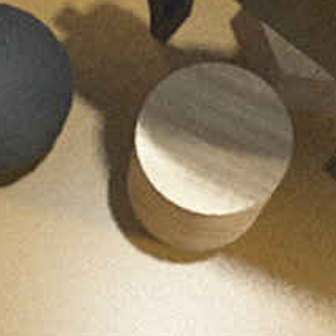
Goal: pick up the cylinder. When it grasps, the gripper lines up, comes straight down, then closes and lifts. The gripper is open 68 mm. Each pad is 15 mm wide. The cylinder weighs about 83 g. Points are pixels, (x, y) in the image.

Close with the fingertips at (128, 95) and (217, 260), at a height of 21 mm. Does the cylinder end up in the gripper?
Yes
